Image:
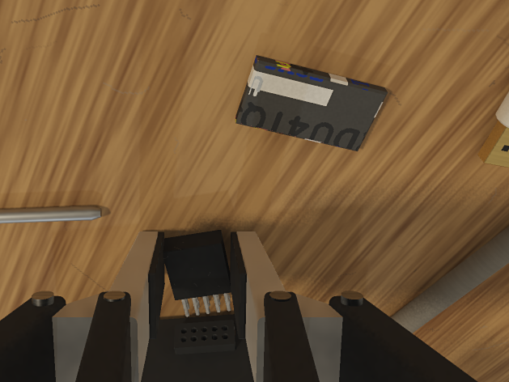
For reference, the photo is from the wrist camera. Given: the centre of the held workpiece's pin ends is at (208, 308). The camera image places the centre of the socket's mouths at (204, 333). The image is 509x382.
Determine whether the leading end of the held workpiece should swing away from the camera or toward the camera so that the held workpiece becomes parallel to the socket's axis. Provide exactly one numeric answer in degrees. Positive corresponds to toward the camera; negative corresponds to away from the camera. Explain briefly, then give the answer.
Leading end at (208, 308)
20 mm back along its center line: (196, 260)
If it were straight, that would be at (201, 265)
The difference has a component of 6.8 px away from the camera
At about 2.23 px/mm, that's 6.8 / 2.23 = 3.0 mm
Its back end leans asin(3.0 / 20) = 9° that way, so its leading end points toward the camera
=> -9
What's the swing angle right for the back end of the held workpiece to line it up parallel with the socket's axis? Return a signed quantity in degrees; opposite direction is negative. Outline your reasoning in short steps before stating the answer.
Leading end at (208, 308)
20 mm back along its center line: (196, 260)
If it were straight, that would be at (201, 265)
The difference has a component of 4.2 px left
At about 3.18 px/mm, that's 4.2 / 3.18 = 1.3 mm
Its back end leans asin(1.3 / 20) = 4° that way, so its leading end points right
=> +4
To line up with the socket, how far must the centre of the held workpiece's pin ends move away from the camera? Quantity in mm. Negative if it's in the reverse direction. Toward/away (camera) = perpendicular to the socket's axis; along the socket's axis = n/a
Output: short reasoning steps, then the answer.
Leading end at (208, 308), socket at (204, 333)
Gap along the axis ≈ 8.2 mm
Pushed straight in, it lands at (210, 324)
Its miss has a component of 7.5 px away from the camera
Scale that way ≈ 2.37 px/mm
Offset = 7.5 / 2.37 = 3.2 mm
=> -3.2
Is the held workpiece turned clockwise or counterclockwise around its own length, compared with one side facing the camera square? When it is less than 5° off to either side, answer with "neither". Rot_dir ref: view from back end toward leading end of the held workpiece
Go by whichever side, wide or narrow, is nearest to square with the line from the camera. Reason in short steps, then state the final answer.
Across its leading end, its midline runs from (185, 312) to (230, 305)
Square to the camera, that would run from (186, 314) to (230, 303)
So it's rolled about 9° clockwise
=> clockwise
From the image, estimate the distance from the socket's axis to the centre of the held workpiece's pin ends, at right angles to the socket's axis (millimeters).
4.1 mm
